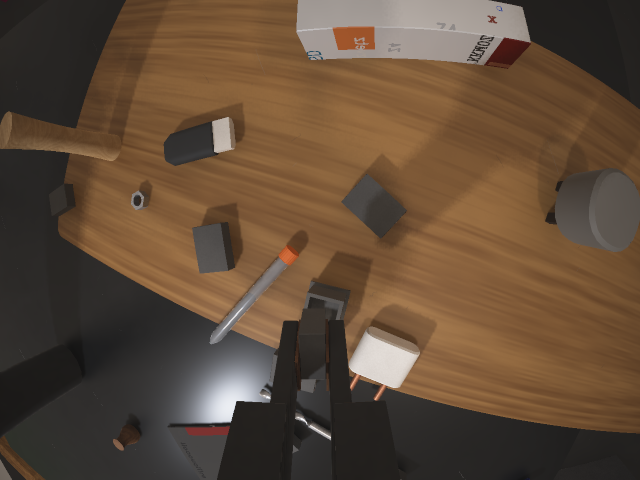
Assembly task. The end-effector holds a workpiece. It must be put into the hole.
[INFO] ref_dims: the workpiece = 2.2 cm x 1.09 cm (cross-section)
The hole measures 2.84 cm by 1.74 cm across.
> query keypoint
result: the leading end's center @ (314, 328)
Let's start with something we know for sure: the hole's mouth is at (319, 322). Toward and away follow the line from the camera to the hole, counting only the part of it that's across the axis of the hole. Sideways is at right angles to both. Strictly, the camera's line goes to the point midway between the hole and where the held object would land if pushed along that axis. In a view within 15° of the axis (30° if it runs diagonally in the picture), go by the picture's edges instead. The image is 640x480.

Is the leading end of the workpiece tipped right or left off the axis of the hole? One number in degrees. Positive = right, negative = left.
-9
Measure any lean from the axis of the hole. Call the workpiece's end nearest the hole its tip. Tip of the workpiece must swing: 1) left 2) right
2
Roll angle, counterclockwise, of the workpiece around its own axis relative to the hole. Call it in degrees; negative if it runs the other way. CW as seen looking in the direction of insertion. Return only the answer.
14
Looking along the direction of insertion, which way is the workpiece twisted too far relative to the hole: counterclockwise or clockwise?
counterclockwise
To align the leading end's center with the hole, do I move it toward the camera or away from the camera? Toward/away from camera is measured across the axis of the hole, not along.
away
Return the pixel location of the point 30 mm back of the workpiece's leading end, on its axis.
(312, 356)
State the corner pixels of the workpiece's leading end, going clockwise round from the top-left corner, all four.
(302, 308), (325, 308), (325, 347), (304, 347)
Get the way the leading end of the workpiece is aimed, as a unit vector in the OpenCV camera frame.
[0.01, -0.13, 0.99]
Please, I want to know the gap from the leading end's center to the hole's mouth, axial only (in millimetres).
23.5 mm
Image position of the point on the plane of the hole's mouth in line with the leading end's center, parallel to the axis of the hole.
(322, 313)
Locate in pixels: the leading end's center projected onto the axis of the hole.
(311, 338)
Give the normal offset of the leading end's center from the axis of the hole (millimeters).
6.1 mm
